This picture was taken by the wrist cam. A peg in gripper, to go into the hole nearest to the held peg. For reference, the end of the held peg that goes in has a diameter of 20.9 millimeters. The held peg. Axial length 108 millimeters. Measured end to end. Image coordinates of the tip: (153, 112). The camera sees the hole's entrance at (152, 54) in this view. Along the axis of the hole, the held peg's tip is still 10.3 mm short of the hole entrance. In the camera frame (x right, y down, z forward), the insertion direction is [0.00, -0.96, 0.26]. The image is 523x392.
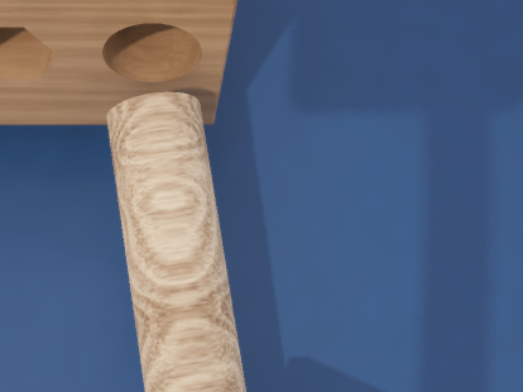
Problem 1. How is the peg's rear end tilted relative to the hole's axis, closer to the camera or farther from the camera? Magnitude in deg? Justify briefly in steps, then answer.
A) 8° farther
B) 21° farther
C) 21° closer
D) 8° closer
If it were straight, the peg would be seen about 61° from end-on
It's seen about 69° from end-on
Its rear end leans 69 - 61 = 8° farther from the camera, so its tip points closer to the camera
So: A
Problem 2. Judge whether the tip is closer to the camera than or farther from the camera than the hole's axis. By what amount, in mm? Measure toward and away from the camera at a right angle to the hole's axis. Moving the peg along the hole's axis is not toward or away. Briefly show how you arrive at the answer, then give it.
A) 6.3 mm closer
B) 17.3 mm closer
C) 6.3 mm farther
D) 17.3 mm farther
Tip at (153, 112), hole at (152, 54)
Gap along the axis ≈ 10.3 mm
Pushed straight in, it lands at (153, 71)
Its miss has a component of 16.3 px farther from the camera
Scale that way ≈ 2.6 px/mm
Offset = 16.3 / 2.6 = 6.3 mm
So: C
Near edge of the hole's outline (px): (152, 23)
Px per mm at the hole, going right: 4.6
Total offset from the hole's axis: 6.3 mm
